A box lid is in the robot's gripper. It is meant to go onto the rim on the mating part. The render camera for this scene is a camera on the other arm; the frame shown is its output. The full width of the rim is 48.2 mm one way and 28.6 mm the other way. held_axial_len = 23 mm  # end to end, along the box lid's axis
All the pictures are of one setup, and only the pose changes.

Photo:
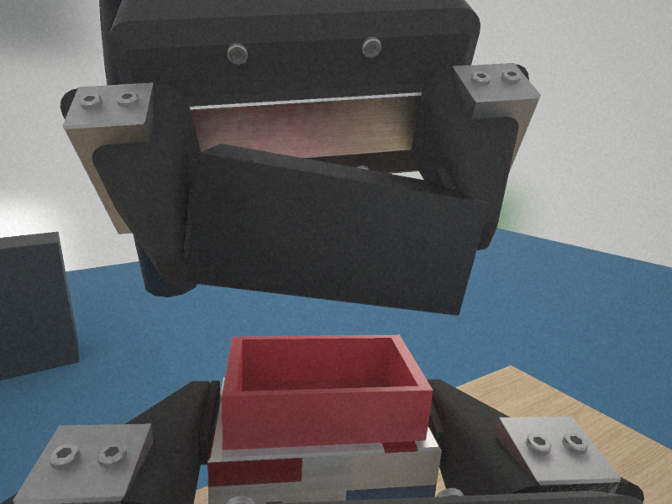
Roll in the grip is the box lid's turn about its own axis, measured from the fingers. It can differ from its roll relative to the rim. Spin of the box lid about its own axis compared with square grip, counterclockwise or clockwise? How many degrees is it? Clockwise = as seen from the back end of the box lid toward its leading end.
0 degrees
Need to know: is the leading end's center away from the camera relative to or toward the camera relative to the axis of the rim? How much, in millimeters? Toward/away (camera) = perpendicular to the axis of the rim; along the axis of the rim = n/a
Toward, 7 mm
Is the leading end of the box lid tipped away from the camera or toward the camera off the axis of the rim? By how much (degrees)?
Toward, 1 degree
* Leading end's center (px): [320, 272]
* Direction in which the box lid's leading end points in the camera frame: [-0.18, 0.95, 0.25]
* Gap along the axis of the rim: 26 mm

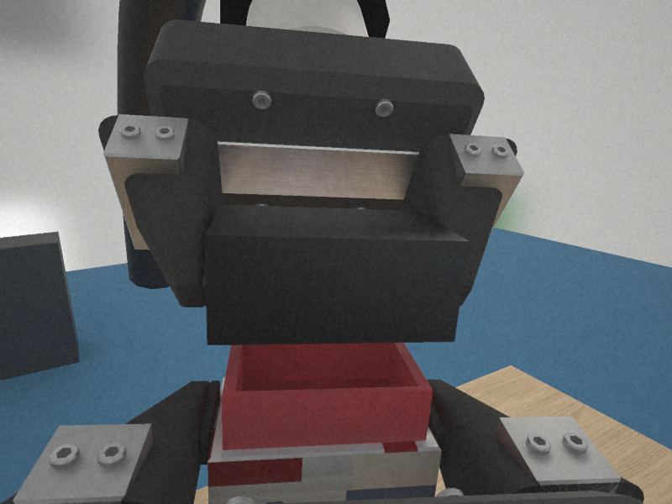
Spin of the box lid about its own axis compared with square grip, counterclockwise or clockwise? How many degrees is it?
0 degrees
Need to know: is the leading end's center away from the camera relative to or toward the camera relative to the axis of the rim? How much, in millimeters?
0 mm
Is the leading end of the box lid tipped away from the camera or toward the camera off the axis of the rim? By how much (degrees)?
0 degrees
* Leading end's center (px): [326, 312]
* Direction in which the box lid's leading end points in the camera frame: [-0.06, 0.96, 0.27]
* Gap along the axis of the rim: 13 mm

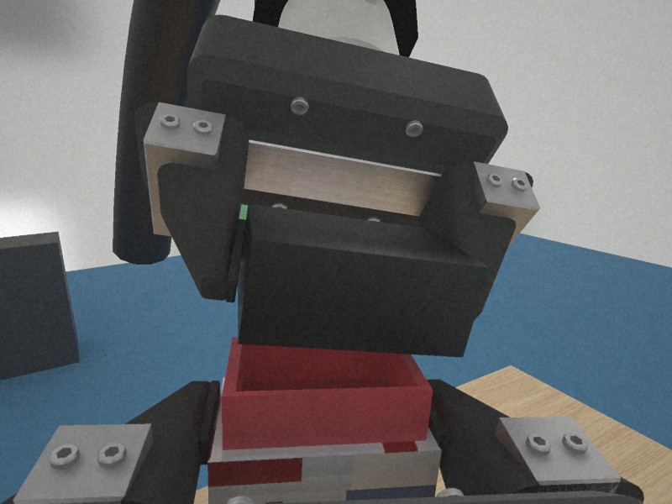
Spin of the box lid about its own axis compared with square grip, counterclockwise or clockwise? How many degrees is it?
Counterclockwise, 4 degrees
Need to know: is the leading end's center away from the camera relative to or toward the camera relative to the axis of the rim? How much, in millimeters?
Away, 4 mm
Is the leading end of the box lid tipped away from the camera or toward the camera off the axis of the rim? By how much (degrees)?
0 degrees
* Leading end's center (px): [341, 318]
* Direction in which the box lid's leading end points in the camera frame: [-0.18, 0.94, 0.27]
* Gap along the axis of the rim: 10 mm

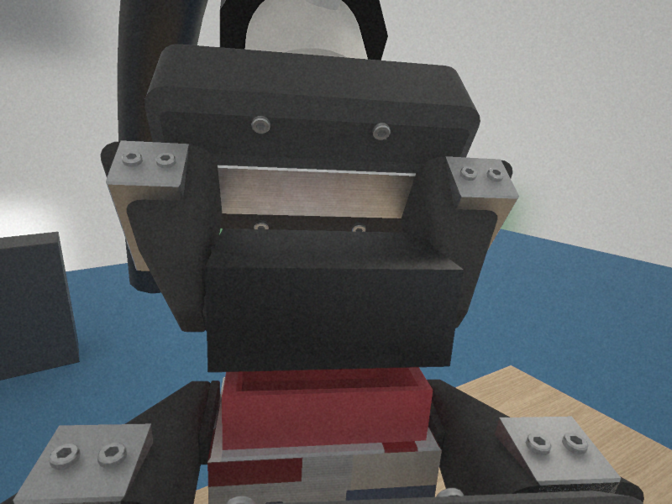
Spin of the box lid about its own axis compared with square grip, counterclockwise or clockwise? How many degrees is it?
0 degrees
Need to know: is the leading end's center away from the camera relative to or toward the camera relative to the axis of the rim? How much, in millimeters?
0 mm
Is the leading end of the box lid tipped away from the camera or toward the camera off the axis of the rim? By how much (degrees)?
0 degrees
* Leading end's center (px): [324, 335]
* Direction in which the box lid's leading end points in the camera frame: [-0.05, 0.96, 0.27]
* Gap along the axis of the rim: 7 mm

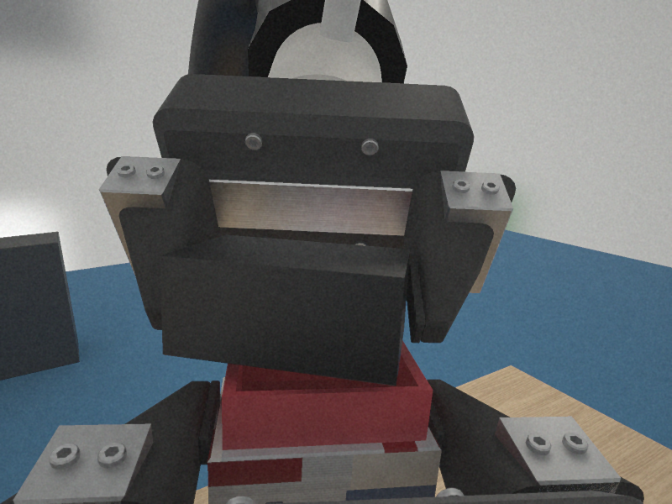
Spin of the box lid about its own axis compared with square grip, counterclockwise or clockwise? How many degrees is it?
Clockwise, 11 degrees
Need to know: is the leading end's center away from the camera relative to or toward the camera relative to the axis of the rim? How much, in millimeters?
Away, 1 mm
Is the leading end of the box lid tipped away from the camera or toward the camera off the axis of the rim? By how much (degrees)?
Toward, 5 degrees
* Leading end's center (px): [295, 341]
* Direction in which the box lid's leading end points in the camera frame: [-0.05, 0.98, 0.19]
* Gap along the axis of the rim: 5 mm

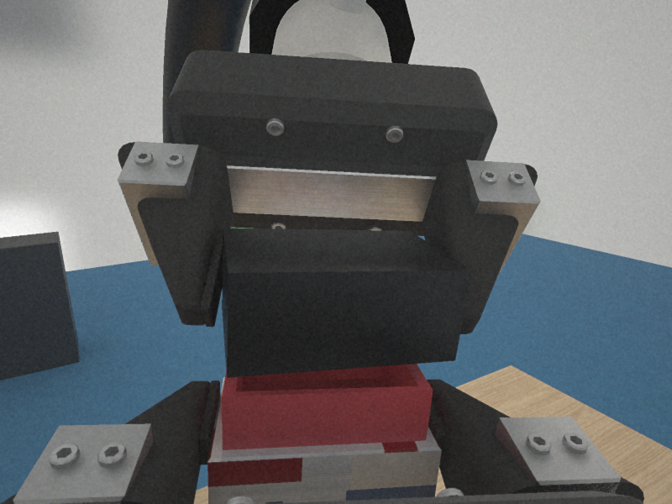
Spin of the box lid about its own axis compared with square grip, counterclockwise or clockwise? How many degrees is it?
Counterclockwise, 13 degrees
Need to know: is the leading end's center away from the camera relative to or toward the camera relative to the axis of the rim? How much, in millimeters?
Away, 2 mm
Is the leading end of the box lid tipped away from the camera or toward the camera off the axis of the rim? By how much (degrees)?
Away, 1 degree
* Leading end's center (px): [330, 333]
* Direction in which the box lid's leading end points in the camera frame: [-0.09, 0.95, 0.29]
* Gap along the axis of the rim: 7 mm

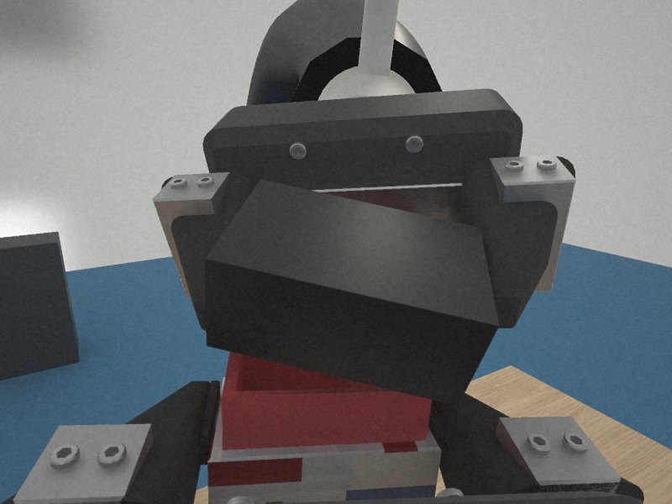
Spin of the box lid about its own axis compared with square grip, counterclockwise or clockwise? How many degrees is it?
Clockwise, 5 degrees
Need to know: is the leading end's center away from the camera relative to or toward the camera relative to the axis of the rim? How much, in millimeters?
Toward, 5 mm
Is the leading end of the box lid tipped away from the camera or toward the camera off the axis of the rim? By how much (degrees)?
Away, 20 degrees
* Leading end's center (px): [342, 321]
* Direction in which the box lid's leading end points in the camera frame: [-0.16, 0.80, 0.58]
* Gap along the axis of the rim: 14 mm

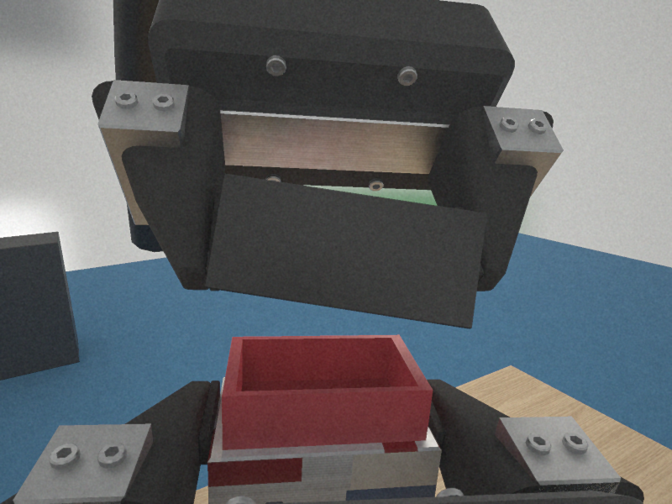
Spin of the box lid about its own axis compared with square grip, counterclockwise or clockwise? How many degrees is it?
Clockwise, 9 degrees
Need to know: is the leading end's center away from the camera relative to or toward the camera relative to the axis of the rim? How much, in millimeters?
Toward, 5 mm
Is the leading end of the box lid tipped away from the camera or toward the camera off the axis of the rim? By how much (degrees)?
Toward, 20 degrees
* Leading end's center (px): [337, 304]
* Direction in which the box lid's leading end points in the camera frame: [-0.15, 0.99, -0.07]
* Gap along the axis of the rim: 18 mm
